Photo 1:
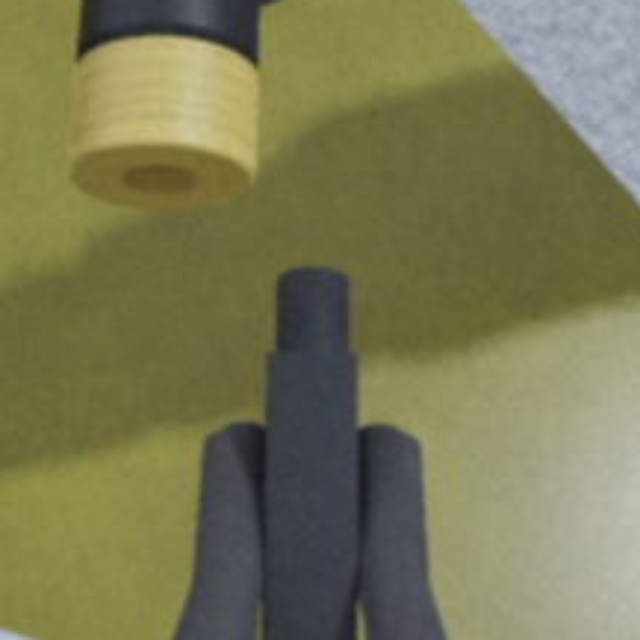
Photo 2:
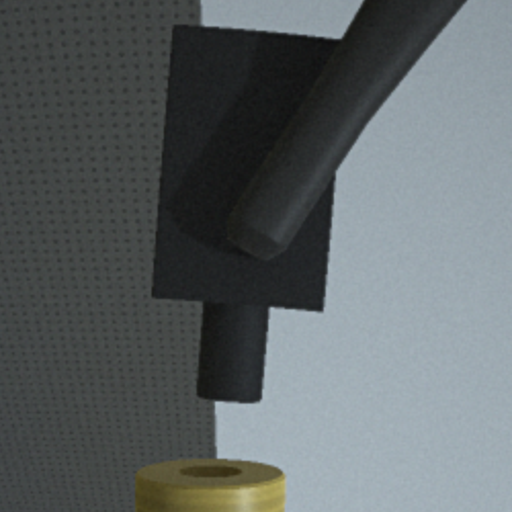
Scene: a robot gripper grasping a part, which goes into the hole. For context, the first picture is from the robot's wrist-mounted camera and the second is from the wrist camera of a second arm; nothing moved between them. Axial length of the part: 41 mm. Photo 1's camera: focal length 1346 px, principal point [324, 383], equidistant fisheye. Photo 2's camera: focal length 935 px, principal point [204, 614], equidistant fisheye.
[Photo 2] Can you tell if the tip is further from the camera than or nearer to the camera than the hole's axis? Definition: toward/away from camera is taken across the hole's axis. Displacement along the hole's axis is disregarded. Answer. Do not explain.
nearer
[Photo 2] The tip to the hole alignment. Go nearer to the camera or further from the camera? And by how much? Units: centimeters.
further, 1.6 cm
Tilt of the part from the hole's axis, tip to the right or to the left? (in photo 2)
left
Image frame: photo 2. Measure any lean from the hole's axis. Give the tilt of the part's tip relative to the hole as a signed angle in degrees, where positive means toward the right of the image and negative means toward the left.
-4°
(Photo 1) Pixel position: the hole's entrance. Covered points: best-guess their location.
[160, 179]
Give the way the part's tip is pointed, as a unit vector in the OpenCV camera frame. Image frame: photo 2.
[-0.08, 0.94, 0.34]
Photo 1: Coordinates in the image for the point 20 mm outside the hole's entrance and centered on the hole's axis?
[152, 368]
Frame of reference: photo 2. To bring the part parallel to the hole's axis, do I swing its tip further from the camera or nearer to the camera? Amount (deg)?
0 degrees
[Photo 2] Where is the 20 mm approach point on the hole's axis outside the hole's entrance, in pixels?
[210, 317]
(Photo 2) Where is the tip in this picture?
[228, 398]
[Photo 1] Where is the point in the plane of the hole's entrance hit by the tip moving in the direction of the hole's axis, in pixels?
[314, 174]
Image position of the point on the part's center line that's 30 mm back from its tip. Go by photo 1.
[310, 581]
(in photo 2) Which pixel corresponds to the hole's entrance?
[210, 471]
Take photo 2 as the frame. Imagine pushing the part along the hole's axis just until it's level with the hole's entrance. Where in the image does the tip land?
[228, 497]
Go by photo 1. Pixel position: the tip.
[312, 279]
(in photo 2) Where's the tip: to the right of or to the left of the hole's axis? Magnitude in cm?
right, 0.2 cm
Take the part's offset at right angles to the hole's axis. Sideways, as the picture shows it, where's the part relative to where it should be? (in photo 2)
Too far right
